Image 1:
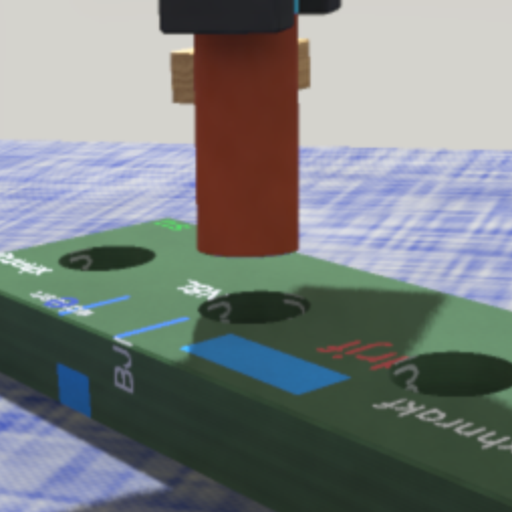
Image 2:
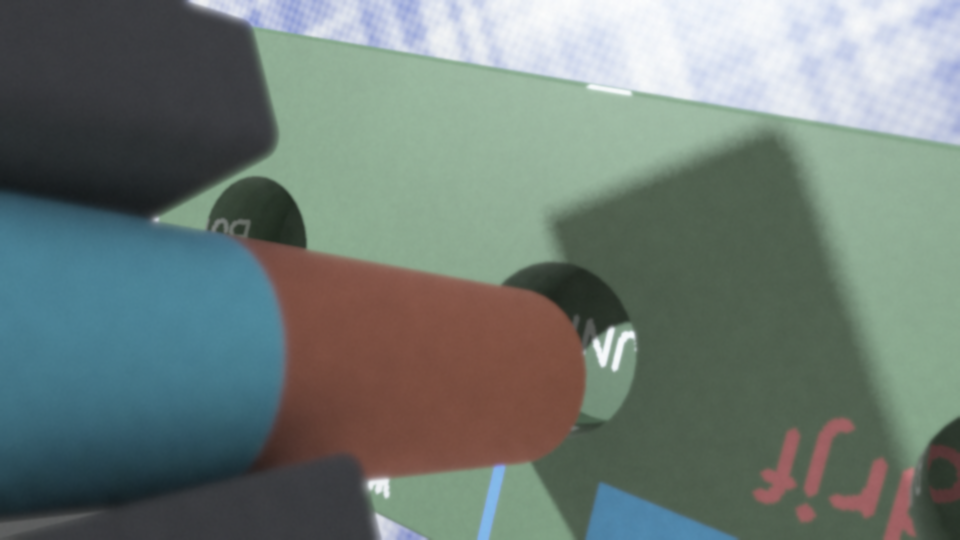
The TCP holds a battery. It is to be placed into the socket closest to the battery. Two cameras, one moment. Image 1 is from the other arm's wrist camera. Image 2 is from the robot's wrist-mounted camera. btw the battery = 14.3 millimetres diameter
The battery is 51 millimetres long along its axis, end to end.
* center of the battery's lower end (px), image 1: (248, 251)
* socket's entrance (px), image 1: (254, 306)
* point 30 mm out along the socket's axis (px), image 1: (245, 94)
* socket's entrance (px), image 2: (552, 349)
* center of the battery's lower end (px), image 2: (511, 375)
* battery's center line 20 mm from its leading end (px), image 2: (346, 369)
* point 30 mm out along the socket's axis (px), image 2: (334, 383)
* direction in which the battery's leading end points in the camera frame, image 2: [0.56, 0.11, 0.82]
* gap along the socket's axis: 8.5 mm
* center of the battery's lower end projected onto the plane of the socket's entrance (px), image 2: (557, 366)
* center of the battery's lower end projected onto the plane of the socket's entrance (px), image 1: (250, 310)

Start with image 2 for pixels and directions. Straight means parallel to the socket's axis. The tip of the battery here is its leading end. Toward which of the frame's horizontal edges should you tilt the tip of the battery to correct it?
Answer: Toward the top edge

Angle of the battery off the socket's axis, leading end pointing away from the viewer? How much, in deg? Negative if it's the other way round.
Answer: -1.4

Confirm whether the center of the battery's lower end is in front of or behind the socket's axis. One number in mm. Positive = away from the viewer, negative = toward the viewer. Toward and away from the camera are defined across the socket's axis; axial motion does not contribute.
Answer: -0.2

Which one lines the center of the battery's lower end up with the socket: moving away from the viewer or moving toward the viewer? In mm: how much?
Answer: 0.2 mm away

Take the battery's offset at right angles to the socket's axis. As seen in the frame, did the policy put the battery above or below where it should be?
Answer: Below

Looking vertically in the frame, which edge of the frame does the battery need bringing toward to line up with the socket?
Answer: The top edge
